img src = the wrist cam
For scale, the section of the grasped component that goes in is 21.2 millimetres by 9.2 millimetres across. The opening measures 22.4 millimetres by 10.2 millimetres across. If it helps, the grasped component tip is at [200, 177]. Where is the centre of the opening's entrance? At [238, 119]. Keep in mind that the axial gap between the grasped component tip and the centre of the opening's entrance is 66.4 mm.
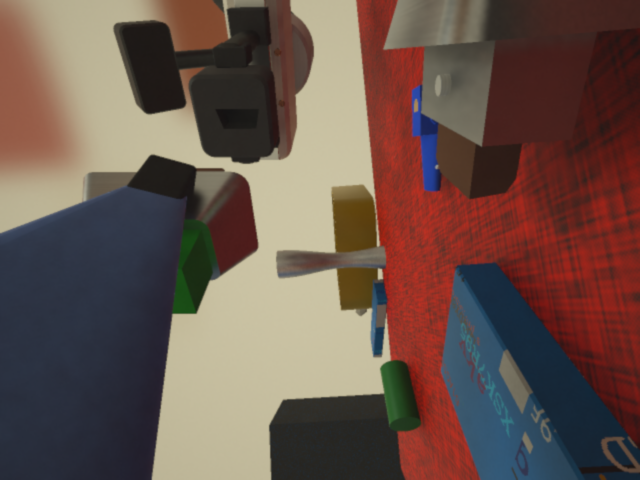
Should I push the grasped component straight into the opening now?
Yes. It's lined up and straight, so slide it straight in.
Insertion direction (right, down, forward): [0.03, -0.59, 0.80]
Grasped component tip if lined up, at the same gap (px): [200, 177]
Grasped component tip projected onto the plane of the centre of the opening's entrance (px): [239, 119]
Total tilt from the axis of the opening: 1°
